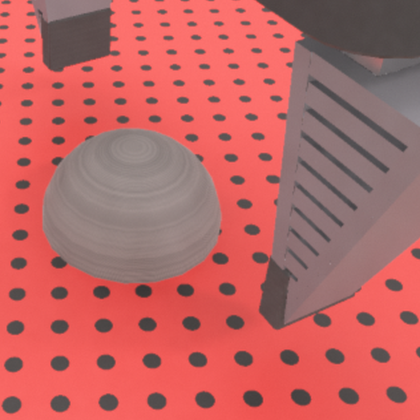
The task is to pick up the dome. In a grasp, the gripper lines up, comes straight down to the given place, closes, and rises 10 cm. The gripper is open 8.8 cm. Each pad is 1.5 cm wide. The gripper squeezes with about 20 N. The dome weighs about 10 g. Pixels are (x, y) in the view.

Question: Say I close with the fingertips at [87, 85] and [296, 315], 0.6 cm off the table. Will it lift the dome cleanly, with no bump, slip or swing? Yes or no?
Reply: Yes
